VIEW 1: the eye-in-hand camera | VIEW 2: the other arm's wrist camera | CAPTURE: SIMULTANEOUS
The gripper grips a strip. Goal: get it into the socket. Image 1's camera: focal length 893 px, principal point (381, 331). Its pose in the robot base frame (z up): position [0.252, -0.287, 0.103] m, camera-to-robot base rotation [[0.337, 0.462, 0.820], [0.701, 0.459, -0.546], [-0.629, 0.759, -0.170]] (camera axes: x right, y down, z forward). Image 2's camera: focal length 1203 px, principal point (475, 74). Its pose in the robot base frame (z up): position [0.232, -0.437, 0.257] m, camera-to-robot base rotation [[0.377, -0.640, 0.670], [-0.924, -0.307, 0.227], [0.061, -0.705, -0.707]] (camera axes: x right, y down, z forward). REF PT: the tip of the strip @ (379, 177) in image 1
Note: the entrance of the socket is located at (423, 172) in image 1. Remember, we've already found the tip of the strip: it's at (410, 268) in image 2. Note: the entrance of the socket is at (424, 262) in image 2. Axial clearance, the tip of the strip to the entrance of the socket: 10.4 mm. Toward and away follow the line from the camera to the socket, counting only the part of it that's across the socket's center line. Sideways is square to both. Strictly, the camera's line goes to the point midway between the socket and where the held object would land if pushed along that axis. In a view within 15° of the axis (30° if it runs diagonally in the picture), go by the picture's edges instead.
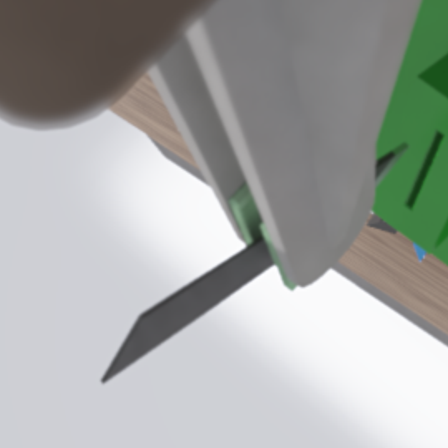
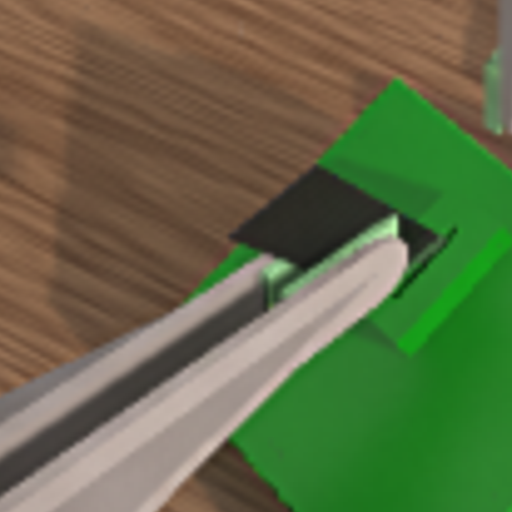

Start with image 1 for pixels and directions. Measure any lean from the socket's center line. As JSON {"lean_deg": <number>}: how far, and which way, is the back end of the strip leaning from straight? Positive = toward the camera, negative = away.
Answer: {"lean_deg": 6}
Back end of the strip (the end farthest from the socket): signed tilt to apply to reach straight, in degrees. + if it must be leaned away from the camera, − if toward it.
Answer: 6°
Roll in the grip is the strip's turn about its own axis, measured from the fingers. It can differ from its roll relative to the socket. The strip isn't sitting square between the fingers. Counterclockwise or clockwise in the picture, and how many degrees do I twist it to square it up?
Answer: Counterclockwise, 13°
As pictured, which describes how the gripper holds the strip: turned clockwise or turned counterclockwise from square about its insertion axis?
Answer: It's held turned clockwise from square.
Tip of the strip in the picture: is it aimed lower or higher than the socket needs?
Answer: lower
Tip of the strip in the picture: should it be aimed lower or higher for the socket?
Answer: higher
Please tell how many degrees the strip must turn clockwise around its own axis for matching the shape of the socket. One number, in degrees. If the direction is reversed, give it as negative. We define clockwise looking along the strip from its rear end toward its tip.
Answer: -12
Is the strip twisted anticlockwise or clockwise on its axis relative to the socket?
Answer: clockwise
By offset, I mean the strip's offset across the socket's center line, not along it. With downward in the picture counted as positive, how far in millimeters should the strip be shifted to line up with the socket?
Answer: +4.1 mm
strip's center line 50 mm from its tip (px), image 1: (167, 320)
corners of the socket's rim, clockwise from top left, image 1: (436, 131), (443, 136), (411, 209), (405, 204)
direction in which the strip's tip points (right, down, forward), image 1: [0.56, -0.49, 0.67]
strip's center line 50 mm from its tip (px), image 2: (296, 213)
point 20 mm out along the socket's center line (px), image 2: (393, 232)
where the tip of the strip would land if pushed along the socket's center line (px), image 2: (425, 282)
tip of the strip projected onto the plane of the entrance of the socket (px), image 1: (413, 149)
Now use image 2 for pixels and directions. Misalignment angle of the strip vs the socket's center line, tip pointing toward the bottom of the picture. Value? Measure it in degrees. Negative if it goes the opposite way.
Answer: -6
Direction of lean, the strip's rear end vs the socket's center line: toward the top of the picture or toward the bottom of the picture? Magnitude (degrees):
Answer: down, 6°
